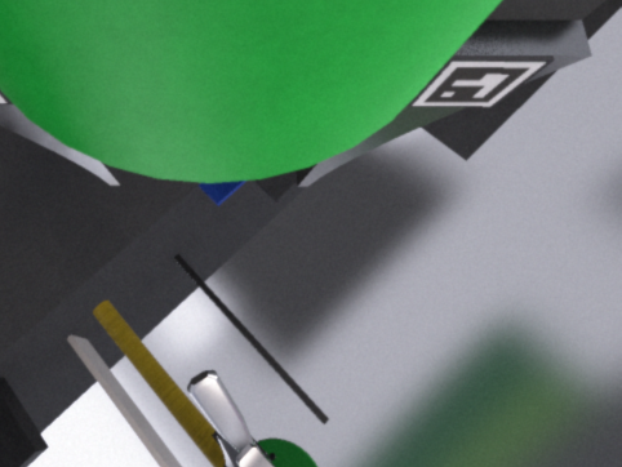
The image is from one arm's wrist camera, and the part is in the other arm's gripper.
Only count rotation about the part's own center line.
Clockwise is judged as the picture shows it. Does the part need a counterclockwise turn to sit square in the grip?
Yes
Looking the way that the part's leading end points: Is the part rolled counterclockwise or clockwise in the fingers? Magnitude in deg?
Counterclockwise, 15 deg
